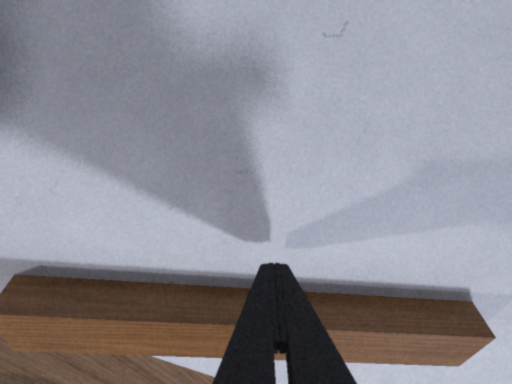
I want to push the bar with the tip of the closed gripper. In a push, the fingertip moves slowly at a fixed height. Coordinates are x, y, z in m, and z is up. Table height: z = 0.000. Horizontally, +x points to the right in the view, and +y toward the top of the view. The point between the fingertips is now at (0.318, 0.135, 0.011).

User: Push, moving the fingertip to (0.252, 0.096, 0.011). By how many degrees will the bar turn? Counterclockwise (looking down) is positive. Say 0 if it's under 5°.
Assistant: 11

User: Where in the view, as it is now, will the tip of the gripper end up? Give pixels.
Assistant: (125, 325)

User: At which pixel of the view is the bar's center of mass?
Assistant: (257, 324)
